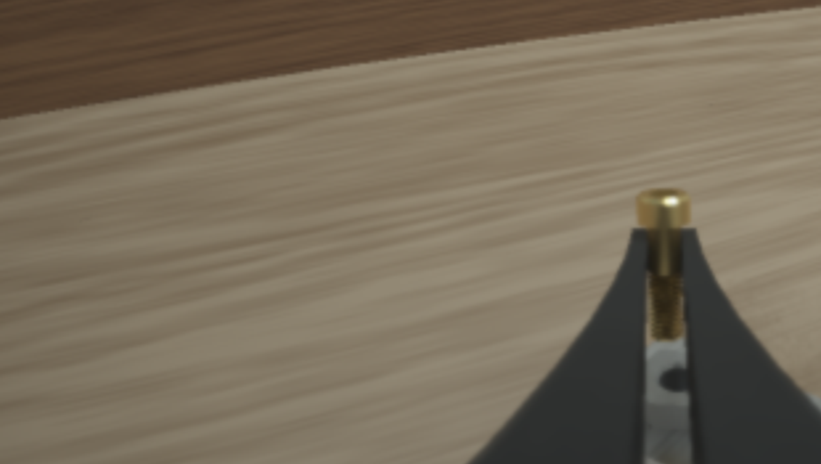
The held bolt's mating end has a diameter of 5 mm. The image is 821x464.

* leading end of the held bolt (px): [666, 336]
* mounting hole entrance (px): [678, 377]
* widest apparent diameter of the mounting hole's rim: 38 px
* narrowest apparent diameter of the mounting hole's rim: 25 px
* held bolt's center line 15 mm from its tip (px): [664, 239]
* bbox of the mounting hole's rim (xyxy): [659, 364, 696, 389]
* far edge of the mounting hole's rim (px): [677, 364]
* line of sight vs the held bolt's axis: 67.4°
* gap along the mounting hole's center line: 8.0 mm

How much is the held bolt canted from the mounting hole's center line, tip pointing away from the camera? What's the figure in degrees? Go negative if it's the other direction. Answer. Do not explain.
-17.1

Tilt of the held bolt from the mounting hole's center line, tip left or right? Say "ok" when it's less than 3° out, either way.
ok
